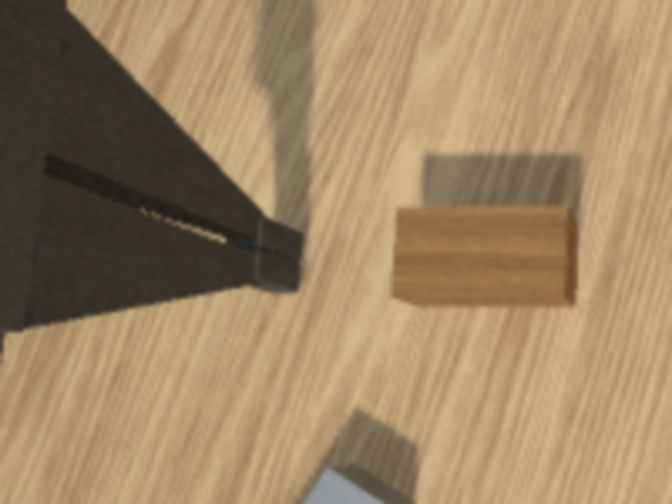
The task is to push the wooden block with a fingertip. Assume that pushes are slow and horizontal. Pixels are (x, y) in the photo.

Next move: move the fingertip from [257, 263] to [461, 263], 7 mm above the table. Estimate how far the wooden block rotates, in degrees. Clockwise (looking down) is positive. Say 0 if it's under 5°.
0
